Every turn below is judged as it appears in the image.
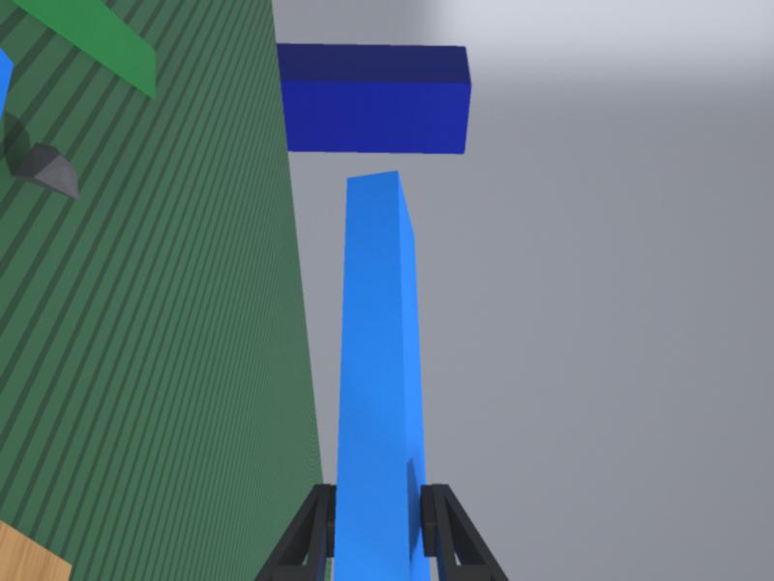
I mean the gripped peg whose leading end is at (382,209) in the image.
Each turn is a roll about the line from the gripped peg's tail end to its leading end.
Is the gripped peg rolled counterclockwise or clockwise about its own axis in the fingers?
counterclockwise
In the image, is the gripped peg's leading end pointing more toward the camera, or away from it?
away
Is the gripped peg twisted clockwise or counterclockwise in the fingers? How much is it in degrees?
11.5° counterclockwise
